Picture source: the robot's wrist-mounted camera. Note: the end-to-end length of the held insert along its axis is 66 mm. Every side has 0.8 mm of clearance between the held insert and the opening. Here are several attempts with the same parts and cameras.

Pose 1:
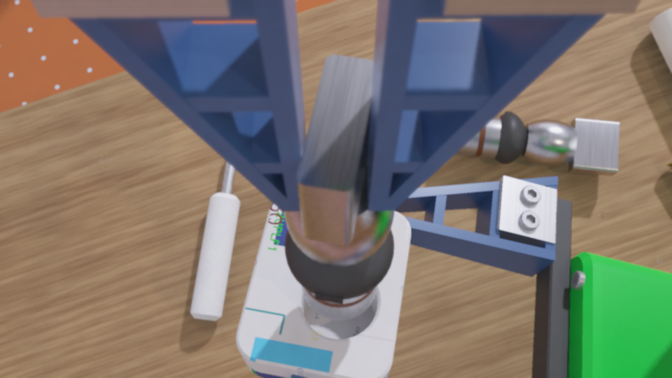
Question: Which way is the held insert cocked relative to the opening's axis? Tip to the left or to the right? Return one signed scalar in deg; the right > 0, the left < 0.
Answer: 0
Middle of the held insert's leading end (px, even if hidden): [339, 284]
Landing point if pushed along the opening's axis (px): [339, 300]

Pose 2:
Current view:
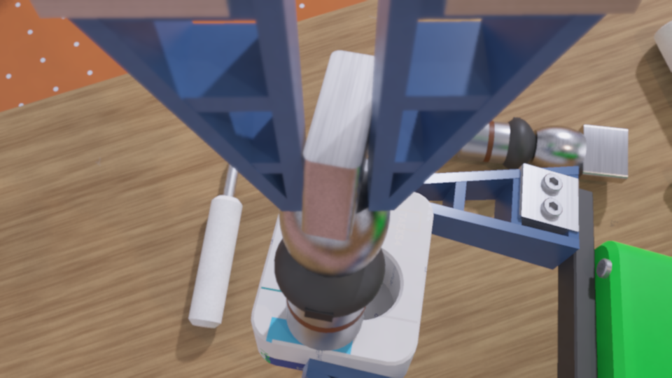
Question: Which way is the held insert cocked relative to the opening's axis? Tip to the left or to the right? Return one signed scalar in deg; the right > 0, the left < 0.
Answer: -2
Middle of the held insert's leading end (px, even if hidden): [324, 315]
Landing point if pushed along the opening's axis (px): [324, 317]

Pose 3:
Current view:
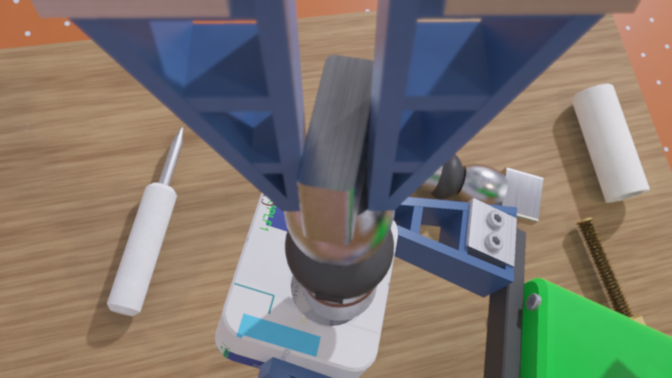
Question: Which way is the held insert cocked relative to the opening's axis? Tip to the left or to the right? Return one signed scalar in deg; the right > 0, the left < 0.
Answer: 15
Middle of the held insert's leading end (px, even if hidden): [339, 284]
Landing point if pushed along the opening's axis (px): [329, 300]

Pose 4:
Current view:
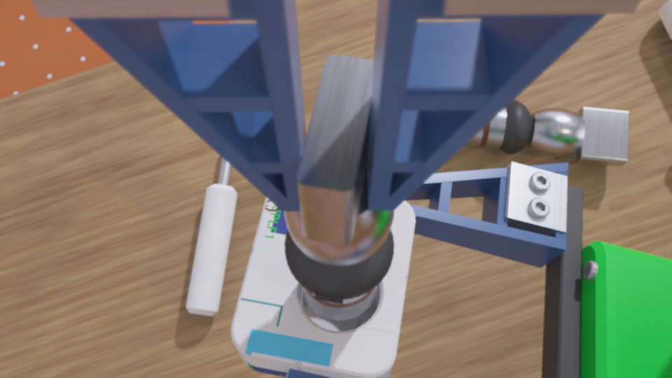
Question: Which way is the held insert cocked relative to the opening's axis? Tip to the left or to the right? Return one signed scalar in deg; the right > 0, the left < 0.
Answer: 0
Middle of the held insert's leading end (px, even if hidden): [339, 285]
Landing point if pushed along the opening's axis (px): [339, 288]

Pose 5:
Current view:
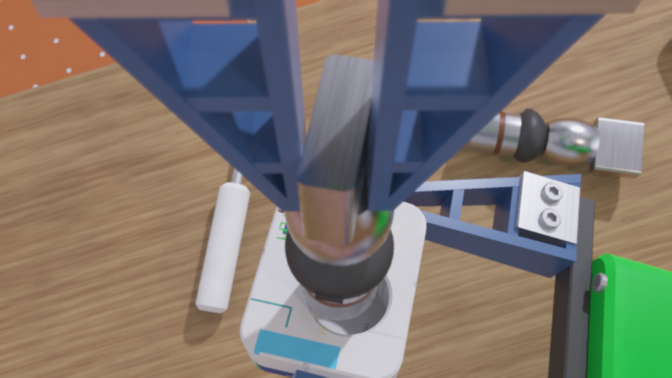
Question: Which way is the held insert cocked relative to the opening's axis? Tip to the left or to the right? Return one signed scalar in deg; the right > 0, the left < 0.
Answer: 0
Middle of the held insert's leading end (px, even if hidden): [339, 284]
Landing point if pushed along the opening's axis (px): [339, 290]

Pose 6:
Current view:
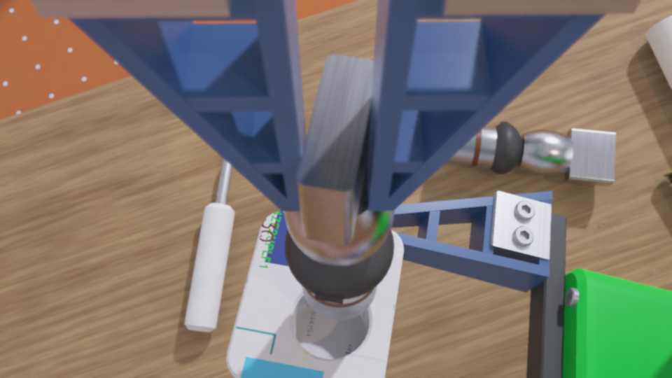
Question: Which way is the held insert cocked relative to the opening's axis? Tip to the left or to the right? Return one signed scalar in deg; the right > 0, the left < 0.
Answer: 0
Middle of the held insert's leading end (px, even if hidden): [339, 284]
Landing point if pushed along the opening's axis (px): [339, 301]

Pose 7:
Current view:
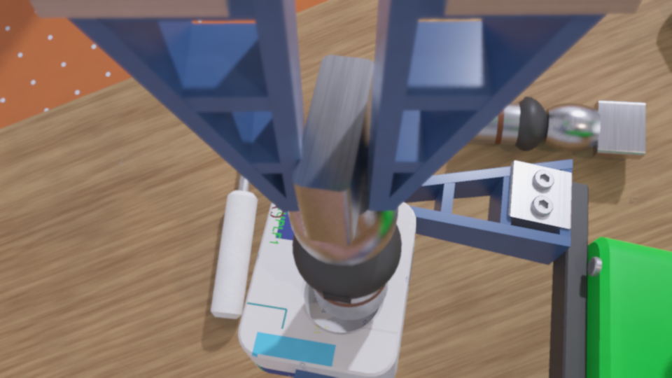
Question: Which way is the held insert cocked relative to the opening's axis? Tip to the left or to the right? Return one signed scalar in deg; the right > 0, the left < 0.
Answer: -1
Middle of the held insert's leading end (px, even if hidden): [350, 284]
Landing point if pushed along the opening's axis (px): [352, 294]

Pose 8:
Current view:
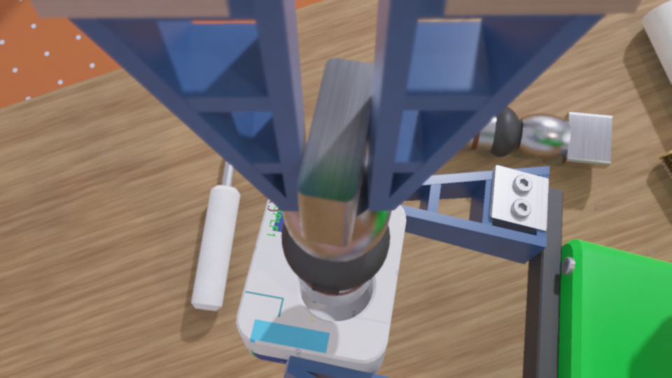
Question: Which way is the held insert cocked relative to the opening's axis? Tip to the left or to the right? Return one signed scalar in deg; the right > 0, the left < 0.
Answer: -1
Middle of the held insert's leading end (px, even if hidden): [334, 270]
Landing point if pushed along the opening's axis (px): [335, 291]
